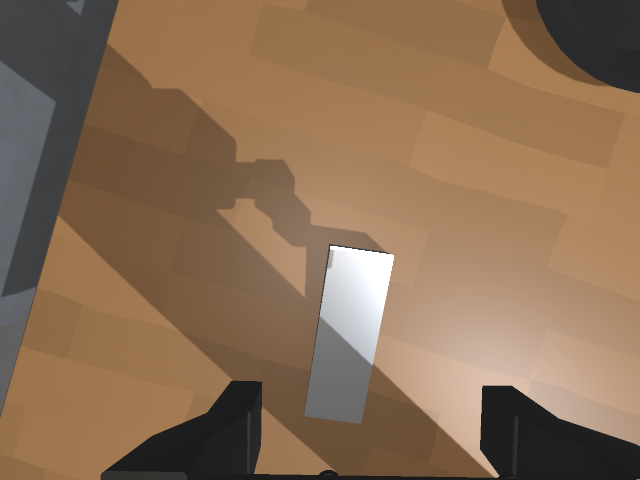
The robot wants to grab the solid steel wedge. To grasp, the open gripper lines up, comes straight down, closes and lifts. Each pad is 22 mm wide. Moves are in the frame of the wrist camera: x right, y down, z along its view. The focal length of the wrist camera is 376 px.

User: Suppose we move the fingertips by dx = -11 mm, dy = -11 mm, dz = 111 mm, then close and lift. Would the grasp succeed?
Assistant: Yes.
